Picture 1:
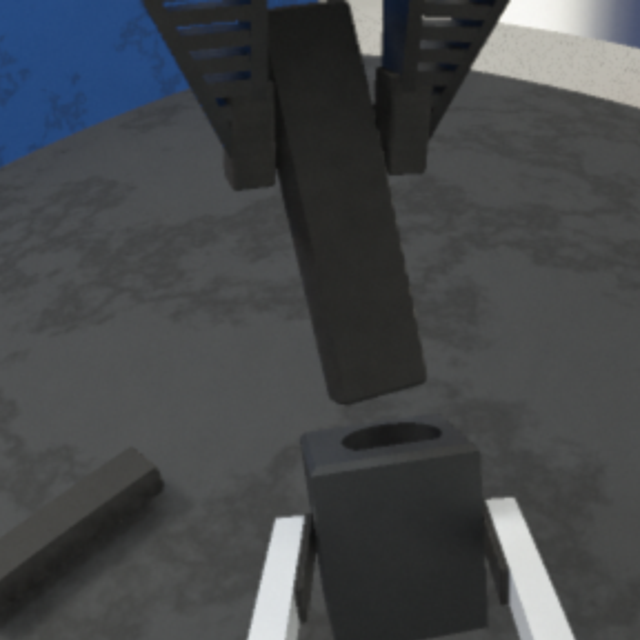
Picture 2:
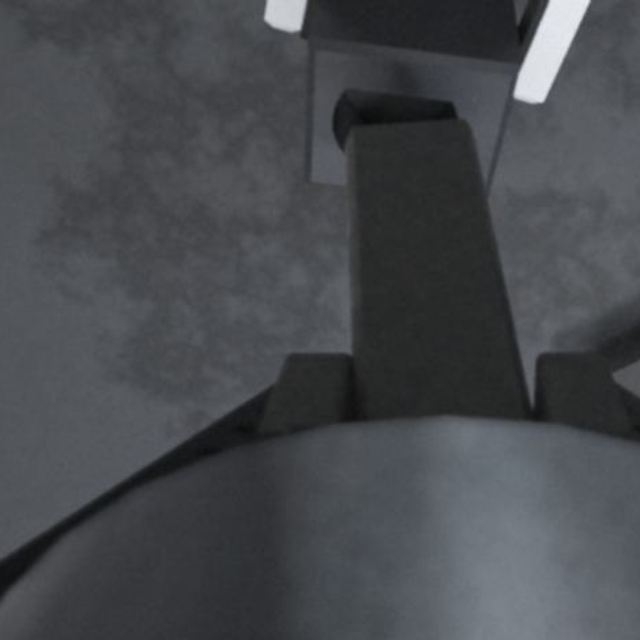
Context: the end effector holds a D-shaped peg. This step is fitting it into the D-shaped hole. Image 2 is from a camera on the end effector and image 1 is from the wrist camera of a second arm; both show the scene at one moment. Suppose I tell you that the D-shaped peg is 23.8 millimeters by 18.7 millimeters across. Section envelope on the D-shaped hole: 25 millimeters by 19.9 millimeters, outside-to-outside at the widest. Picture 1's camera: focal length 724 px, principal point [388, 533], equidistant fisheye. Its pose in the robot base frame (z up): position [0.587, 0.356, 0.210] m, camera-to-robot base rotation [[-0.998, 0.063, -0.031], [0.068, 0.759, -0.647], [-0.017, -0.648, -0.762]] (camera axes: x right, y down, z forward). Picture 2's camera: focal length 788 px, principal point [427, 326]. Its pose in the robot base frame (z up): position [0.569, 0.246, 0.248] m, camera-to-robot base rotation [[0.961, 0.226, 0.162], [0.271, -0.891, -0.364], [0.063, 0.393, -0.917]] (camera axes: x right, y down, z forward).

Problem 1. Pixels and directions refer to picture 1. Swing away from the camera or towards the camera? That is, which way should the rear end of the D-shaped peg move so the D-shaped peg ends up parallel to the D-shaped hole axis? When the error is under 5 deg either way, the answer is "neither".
neither

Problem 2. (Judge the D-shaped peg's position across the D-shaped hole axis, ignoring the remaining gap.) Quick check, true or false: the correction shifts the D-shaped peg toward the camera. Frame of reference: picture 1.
False

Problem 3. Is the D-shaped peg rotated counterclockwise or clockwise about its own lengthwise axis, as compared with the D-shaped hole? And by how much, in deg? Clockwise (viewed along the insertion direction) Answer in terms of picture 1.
Counterclockwise, 9.0 deg

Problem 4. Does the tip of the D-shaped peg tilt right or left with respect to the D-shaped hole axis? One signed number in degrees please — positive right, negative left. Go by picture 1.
5.9

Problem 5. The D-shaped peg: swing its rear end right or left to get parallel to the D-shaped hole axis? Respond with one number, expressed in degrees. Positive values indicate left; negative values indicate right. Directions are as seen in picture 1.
-5.9
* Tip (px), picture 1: [379, 390]
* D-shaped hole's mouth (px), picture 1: [391, 436]
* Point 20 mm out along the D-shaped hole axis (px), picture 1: [383, 357]
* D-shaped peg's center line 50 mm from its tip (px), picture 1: [333, 180]
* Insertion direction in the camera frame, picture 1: [0.10, 0.91, 0.41]
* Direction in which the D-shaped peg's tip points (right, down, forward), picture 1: [0.20, 0.89, 0.41]
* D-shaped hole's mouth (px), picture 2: [395, 127]
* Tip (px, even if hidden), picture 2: [410, 149]
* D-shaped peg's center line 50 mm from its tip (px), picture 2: [436, 368]
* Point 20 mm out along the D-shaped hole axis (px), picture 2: [391, 192]
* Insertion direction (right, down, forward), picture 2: [0.01, -0.75, 0.66]
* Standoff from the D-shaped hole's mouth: 13.0 mm
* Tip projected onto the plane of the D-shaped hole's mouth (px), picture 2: [411, 109]
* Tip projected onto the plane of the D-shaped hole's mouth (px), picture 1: [384, 443]

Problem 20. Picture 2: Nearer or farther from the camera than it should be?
nearer

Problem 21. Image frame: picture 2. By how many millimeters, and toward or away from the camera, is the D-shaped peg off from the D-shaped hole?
4.5 mm toward the camera.

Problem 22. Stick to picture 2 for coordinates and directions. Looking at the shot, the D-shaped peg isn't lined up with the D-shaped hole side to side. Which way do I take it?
Left

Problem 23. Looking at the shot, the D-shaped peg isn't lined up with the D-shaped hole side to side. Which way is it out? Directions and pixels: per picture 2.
Right
